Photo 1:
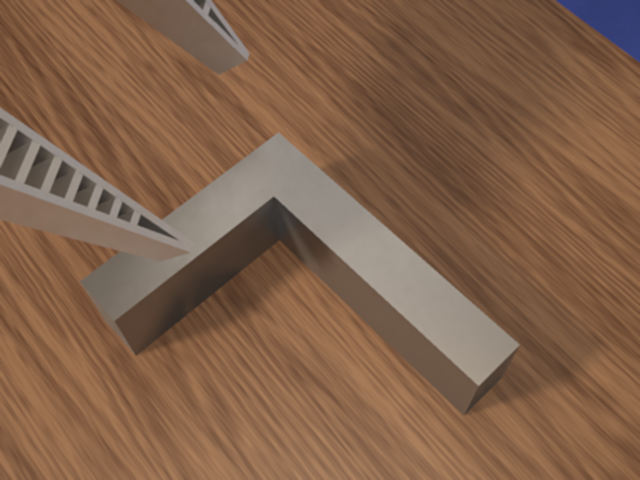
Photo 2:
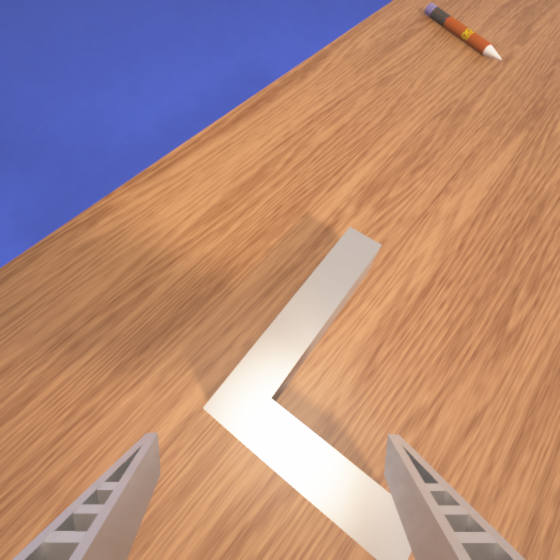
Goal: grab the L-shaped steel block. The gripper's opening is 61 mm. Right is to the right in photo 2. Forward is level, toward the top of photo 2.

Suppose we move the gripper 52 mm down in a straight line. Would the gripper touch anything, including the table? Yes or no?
Yes
